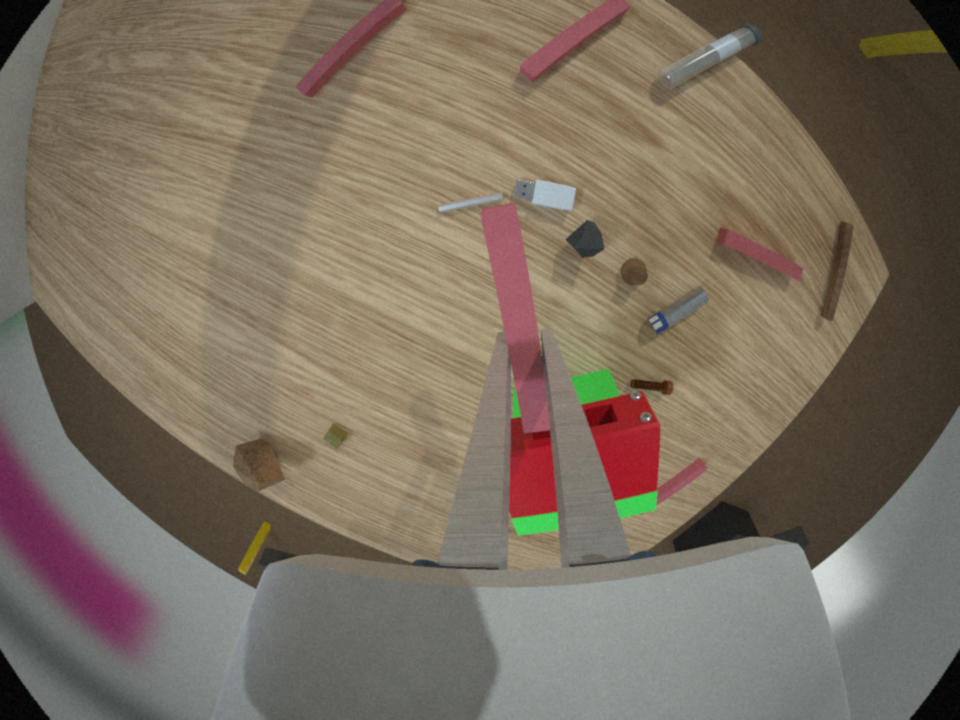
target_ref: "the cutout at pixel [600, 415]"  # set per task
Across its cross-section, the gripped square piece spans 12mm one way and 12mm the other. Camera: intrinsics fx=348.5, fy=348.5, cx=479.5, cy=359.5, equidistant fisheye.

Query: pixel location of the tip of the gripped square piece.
(537, 424)
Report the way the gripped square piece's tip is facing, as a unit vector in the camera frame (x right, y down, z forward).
[0.21, 0.86, 0.46]
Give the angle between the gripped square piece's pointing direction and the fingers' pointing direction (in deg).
95
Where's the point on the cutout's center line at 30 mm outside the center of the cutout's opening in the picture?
(593, 360)
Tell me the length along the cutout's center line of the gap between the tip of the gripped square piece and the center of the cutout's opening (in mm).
7
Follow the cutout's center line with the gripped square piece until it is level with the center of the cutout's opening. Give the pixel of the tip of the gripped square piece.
(540, 435)
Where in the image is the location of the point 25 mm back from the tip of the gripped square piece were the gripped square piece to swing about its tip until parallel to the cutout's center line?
(525, 378)
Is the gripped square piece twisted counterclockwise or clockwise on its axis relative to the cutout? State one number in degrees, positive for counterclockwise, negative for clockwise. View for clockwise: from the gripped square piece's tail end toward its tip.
-1
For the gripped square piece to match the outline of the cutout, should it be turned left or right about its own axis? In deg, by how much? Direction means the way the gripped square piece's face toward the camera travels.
1° right
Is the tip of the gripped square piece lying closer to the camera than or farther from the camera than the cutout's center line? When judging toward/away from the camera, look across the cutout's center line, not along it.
closer
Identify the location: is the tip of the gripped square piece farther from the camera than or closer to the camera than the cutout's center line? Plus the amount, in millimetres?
5 mm closer
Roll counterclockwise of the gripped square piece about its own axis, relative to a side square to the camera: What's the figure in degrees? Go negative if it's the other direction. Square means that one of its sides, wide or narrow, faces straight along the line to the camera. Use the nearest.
-3
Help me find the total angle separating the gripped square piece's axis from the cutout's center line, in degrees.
5
